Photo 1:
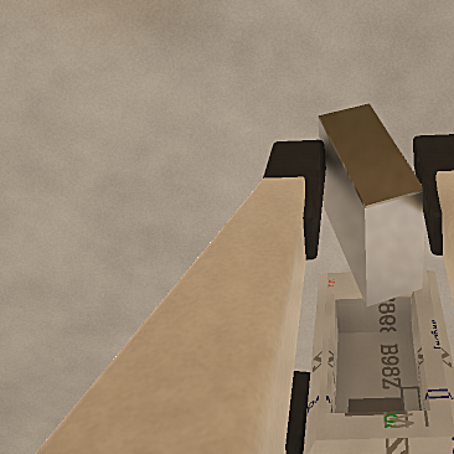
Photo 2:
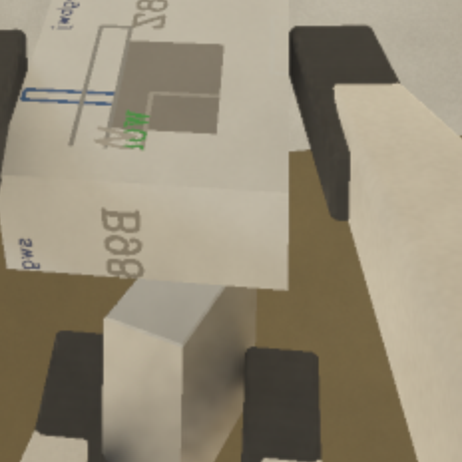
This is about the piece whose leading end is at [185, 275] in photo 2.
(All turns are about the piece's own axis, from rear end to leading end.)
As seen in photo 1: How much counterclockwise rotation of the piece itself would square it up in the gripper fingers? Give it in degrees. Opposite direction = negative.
-19
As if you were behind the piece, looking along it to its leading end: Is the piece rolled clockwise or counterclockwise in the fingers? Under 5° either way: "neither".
counterclockwise
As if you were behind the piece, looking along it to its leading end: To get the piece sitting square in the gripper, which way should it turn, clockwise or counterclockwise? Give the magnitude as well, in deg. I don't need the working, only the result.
clockwise, 19°
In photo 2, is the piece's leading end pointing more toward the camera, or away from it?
toward
